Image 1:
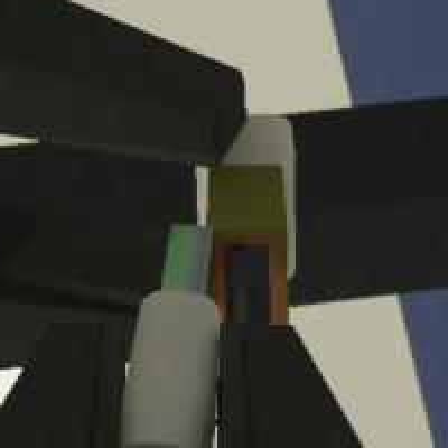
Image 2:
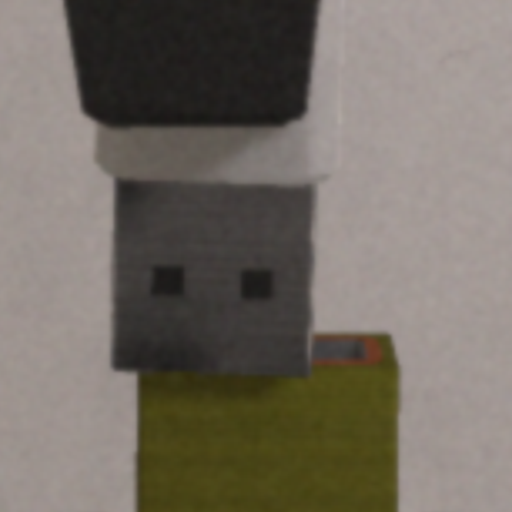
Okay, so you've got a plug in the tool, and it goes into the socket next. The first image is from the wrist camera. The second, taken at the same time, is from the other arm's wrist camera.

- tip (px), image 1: (191, 271)
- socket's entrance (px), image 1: (247, 293)
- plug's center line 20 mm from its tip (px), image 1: (171, 409)
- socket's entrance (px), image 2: (268, 350)
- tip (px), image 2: (213, 364)
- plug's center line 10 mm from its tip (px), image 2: (217, 201)
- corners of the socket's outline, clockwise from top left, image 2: (173, 339), (363, 340), (368, 361), (168, 360)
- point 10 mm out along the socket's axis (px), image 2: (269, 194)
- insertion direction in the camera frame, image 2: [-0.01, 1.00, 0.01]
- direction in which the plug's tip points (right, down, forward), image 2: [-0.03, 1.00, 0.07]
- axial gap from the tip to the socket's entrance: 0.8 mm
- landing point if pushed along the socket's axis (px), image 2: (213, 376)
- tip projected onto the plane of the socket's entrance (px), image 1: (191, 267)
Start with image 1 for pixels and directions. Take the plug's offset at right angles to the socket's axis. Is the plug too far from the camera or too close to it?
Too close to the camera, by 3.1 mm.
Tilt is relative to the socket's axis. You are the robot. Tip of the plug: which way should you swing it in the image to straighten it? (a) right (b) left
b
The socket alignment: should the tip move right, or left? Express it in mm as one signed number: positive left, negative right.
-6.1
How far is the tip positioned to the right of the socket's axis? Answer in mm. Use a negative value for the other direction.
-6.1
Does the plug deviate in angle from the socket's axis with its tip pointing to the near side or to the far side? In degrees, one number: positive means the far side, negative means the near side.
-1
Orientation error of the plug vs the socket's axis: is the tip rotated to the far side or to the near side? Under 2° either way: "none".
none
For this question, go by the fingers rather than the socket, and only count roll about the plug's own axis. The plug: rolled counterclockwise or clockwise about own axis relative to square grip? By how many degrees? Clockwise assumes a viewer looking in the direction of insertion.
0°
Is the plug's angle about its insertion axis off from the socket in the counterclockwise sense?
No.
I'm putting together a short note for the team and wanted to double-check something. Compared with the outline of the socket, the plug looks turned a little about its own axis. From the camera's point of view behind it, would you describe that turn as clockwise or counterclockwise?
Clockwise
